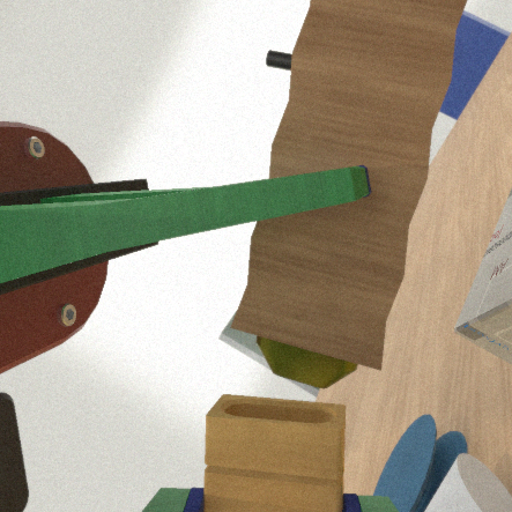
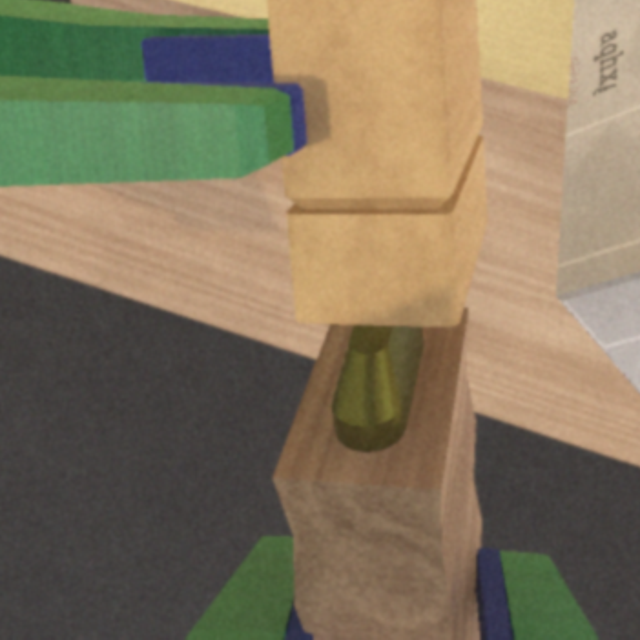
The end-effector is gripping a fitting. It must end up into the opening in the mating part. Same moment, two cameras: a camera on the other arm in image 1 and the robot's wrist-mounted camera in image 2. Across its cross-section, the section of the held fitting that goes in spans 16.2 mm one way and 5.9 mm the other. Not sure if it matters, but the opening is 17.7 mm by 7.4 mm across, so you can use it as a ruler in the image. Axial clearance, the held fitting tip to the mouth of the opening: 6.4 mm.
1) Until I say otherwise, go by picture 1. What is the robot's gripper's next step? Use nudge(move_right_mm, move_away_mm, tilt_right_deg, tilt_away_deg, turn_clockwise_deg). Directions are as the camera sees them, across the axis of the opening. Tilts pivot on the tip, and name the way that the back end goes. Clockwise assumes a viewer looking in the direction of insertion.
nudge(-3.3, 4.0, -11, 3, -1)
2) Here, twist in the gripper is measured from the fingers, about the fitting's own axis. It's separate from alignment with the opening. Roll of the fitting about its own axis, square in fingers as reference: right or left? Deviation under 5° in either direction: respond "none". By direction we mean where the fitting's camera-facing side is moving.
right
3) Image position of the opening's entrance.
x=278, y=410
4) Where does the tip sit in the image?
x=299, y=378
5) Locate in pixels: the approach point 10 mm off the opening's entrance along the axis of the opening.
x=279, y=348
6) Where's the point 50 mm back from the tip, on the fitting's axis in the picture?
x=373, y=61
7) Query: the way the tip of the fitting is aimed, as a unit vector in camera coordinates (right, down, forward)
[-0.22, 0.97, 0.05]
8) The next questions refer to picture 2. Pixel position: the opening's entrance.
x=403, y=264
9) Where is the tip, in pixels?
x=375, y=319
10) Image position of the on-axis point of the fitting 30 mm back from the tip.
x=402, y=578
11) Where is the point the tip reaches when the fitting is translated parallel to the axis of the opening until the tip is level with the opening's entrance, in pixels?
x=369, y=246
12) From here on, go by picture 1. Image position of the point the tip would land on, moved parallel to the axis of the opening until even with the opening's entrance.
x=298, y=420
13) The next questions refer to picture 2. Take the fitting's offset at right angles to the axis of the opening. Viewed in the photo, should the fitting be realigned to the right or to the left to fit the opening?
Right
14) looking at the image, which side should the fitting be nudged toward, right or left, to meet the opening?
right
